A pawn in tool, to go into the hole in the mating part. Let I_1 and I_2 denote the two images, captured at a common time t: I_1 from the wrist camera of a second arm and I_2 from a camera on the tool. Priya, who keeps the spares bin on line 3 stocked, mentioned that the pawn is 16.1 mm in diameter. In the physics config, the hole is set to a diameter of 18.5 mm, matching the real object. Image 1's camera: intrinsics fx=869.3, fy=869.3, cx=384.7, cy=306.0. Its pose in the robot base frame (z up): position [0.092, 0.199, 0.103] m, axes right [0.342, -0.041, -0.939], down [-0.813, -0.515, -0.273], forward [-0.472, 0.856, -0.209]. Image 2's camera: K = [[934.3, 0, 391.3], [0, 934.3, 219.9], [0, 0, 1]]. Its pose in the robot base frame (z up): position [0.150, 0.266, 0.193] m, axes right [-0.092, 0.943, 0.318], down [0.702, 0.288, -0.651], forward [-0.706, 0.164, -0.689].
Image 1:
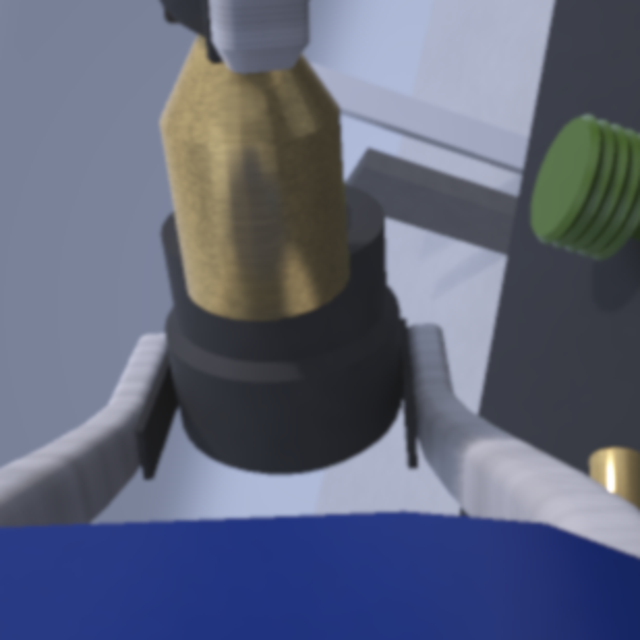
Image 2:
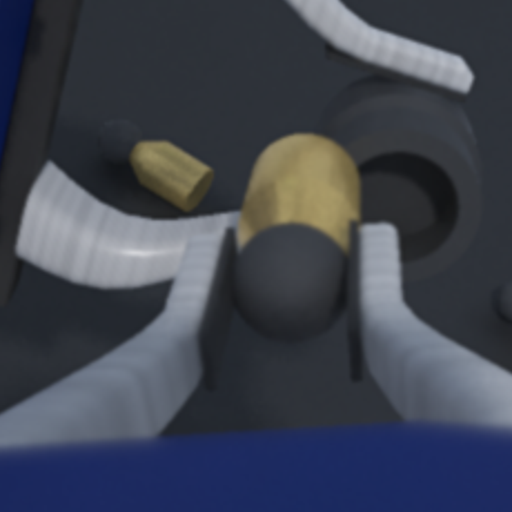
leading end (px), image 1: (269, 281)
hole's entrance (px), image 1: (273, 220)
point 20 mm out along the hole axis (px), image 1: (255, 43)
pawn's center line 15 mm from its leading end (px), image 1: (253, 137)
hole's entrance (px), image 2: (398, 208)
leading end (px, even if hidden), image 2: (305, 184)
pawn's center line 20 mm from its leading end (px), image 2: (297, 242)
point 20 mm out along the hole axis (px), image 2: (404, 269)
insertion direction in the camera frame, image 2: [-0.03, -0.41, 0.91]
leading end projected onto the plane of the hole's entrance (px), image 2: (305, 184)
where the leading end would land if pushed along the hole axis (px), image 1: (269, 282)
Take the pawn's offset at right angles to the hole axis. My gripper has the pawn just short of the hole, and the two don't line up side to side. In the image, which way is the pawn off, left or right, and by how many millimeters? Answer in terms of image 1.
Left, 1 mm
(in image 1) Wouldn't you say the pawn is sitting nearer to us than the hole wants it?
Yes
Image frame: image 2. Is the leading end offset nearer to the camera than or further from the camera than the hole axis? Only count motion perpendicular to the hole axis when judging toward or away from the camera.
nearer
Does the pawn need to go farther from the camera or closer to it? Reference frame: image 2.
Farther from the camera, by 4 mm.
